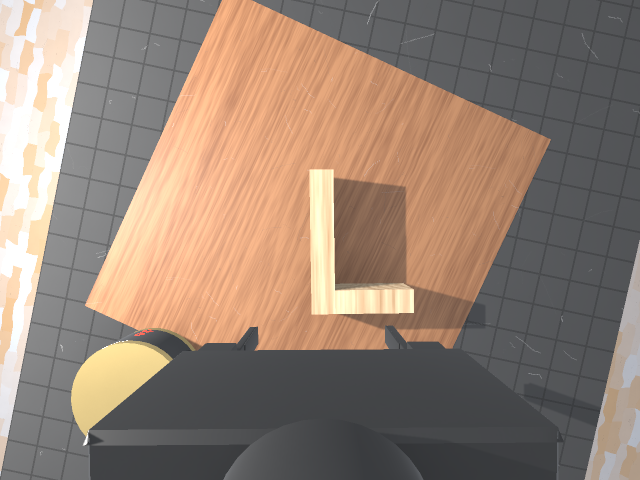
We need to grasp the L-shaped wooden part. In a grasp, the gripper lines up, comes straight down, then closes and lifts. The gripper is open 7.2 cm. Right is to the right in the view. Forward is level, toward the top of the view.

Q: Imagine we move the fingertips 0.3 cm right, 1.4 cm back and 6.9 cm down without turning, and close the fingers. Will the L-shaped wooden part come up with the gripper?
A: No.

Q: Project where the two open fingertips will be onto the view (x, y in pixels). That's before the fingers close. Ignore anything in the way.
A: (281, 322) and (369, 321)

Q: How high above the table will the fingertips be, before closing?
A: 1.6 cm

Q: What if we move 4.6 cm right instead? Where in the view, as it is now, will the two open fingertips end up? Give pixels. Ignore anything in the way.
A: (339, 335) and (466, 334)

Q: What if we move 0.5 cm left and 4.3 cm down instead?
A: (264, 314) and (364, 313)

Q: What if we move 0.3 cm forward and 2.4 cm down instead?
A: (266, 317) and (376, 316)

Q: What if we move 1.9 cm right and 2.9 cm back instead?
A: (291, 385) and (418, 384)
